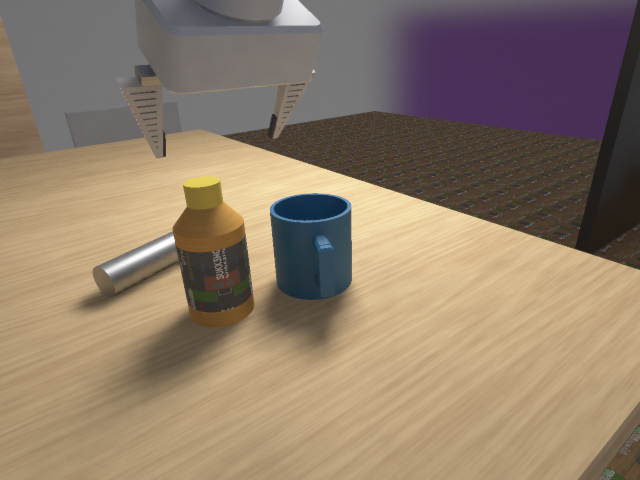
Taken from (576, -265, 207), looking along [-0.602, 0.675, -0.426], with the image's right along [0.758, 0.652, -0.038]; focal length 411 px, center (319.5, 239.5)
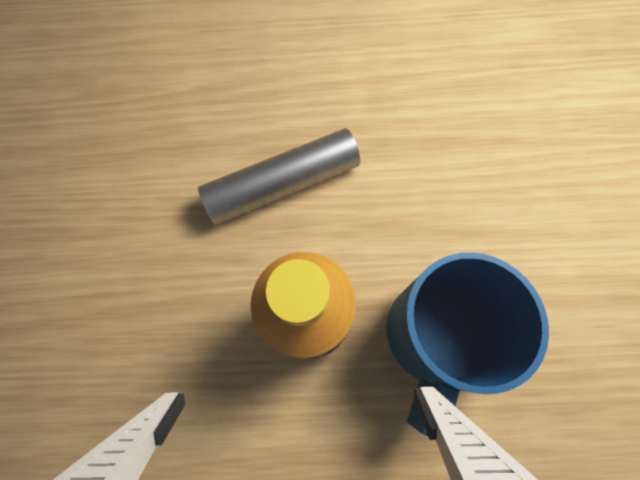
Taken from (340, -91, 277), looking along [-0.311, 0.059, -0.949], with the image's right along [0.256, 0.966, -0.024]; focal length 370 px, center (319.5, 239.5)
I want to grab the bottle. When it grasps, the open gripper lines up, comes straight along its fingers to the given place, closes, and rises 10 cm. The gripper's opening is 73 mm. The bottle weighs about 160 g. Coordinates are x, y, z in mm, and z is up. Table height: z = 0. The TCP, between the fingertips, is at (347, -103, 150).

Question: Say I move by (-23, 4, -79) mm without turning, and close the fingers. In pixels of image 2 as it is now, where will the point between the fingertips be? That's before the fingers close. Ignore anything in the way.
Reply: (307, 337)

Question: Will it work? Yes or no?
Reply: No
